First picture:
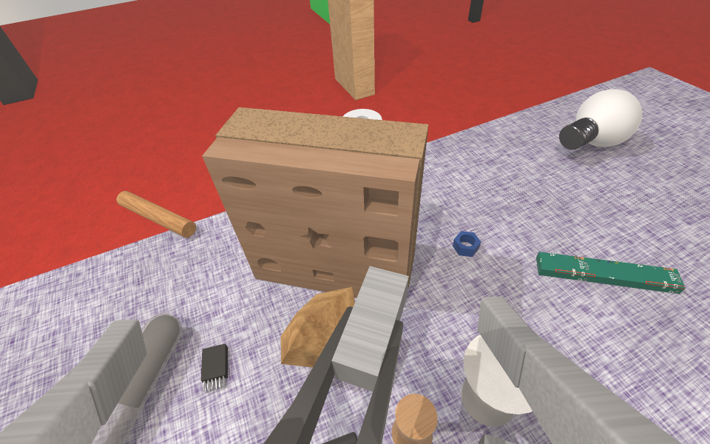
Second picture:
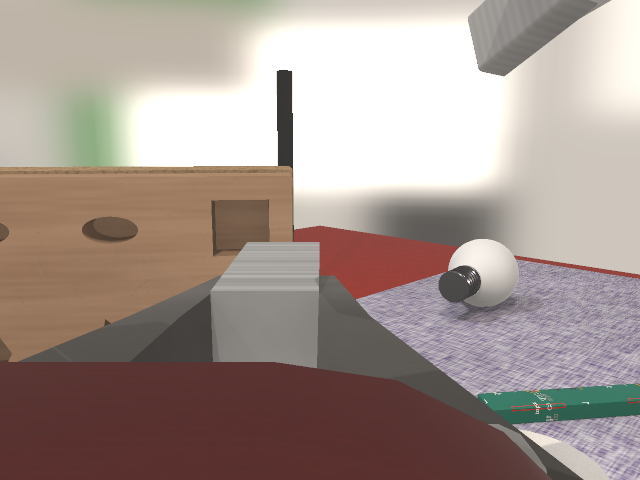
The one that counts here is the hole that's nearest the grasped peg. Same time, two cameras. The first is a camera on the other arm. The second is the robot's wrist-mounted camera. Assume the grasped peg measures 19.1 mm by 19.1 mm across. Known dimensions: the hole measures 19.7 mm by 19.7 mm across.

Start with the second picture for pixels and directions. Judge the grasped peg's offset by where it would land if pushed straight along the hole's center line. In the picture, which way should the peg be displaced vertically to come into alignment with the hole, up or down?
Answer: Up

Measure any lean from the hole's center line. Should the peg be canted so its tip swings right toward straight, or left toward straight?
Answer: Left

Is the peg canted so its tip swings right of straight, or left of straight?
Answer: Right

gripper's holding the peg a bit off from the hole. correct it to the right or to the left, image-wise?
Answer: to the left

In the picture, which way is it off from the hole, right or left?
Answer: right
